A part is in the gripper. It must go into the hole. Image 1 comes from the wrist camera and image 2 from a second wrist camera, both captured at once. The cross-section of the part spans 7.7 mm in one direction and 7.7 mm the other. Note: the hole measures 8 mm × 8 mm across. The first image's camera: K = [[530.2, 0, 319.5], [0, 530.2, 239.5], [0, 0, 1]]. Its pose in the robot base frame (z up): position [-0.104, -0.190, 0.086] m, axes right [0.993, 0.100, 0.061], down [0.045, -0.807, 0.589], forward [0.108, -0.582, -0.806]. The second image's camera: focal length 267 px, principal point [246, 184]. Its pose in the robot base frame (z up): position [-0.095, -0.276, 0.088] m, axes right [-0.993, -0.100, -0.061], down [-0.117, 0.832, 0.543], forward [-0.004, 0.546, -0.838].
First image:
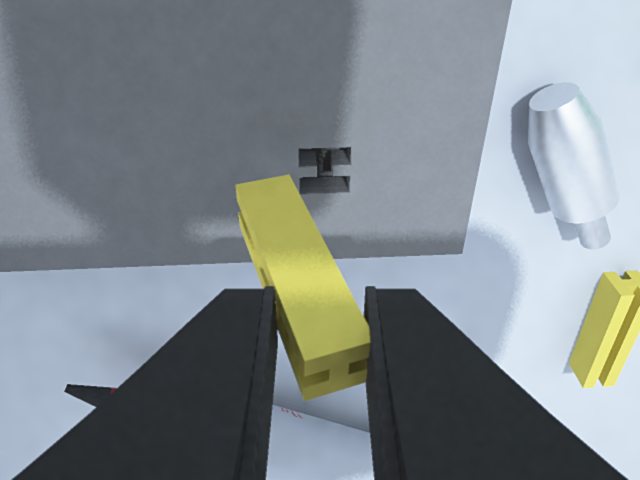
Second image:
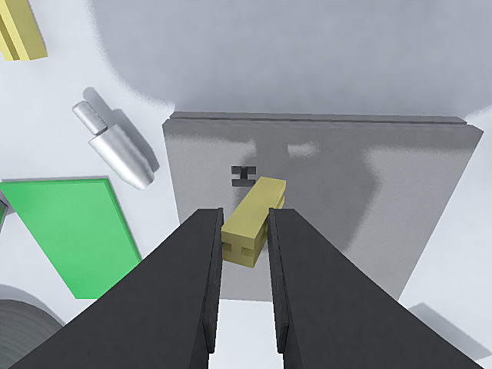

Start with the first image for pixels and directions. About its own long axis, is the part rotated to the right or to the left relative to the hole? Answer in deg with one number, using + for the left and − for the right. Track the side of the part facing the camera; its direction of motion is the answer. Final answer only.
0

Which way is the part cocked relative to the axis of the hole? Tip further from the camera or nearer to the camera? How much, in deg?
nearer, 8°

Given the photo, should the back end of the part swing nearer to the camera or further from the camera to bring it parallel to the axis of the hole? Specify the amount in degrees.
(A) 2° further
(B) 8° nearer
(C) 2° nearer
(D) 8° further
B

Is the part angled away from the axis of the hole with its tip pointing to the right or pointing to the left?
left

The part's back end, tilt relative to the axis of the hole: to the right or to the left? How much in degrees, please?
right, 16°

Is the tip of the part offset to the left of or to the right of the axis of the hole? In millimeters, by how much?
left, 9 mm

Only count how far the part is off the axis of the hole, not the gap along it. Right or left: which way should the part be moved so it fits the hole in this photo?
right

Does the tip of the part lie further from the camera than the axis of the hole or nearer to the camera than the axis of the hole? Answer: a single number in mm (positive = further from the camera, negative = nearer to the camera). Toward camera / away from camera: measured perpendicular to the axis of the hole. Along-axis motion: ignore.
0

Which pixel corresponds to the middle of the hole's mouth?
[324, 171]

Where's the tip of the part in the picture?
[263, 201]

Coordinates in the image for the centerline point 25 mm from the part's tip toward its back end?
[323, 335]

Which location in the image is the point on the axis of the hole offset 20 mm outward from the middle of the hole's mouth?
[335, 248]

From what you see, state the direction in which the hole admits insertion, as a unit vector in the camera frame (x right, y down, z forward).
[-0.06, -0.59, 0.81]

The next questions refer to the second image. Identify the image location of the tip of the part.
[272, 190]

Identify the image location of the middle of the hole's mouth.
[243, 177]

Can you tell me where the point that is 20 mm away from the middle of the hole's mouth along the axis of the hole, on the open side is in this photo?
[238, 215]

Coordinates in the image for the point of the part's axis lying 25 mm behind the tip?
[244, 236]

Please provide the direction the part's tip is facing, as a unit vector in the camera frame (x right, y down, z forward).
[0.34, -0.40, 0.85]

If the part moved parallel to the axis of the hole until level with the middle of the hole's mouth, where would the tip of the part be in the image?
[271, 177]

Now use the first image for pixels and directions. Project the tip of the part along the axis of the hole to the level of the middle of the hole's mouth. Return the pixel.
[265, 175]

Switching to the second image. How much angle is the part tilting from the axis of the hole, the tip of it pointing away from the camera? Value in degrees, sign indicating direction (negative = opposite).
7

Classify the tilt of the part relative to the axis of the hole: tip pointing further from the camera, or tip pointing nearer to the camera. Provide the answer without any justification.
further

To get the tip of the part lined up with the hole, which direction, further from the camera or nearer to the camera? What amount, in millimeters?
0 mm
